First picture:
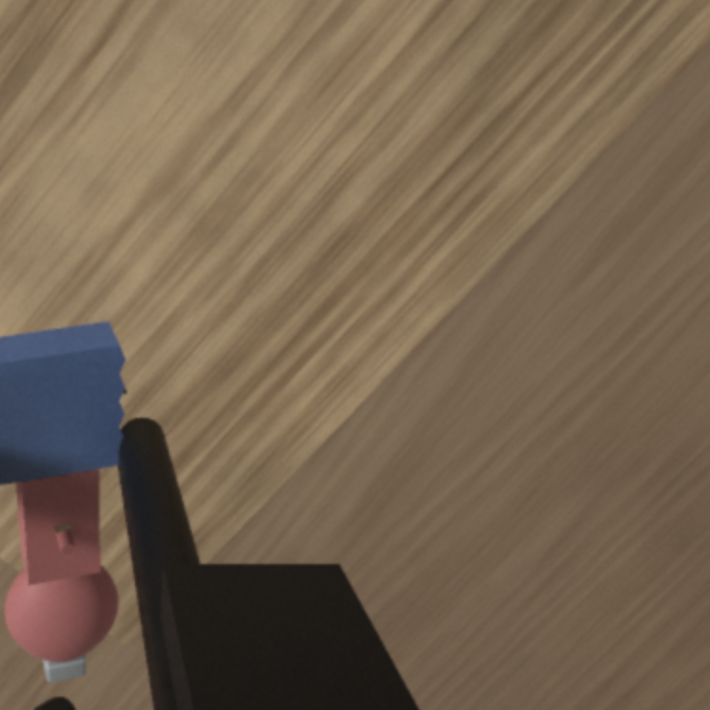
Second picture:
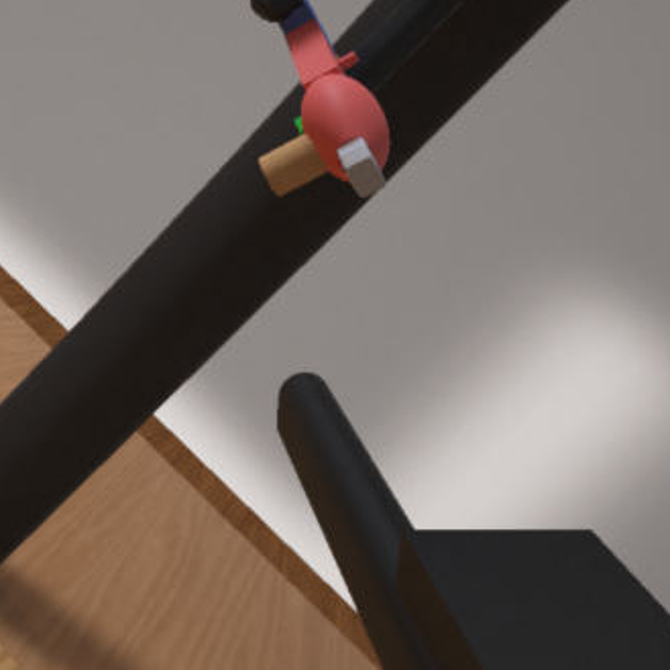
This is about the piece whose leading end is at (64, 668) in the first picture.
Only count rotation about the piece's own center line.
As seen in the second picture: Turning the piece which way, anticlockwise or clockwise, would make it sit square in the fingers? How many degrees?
12° anticlockwise

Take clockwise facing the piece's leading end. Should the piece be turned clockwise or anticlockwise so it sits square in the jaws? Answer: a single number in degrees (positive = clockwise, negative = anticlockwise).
-12

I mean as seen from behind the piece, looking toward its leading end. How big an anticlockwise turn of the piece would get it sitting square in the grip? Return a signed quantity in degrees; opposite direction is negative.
-12
